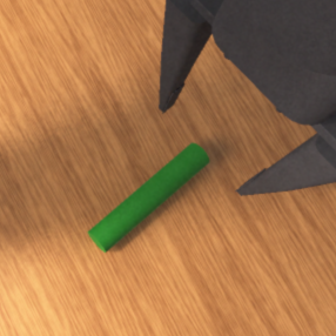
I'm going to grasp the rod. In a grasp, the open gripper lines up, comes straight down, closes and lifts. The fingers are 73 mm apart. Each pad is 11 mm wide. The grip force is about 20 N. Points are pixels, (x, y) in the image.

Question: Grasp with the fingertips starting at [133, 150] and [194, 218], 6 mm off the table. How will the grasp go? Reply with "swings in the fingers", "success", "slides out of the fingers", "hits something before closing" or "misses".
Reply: success
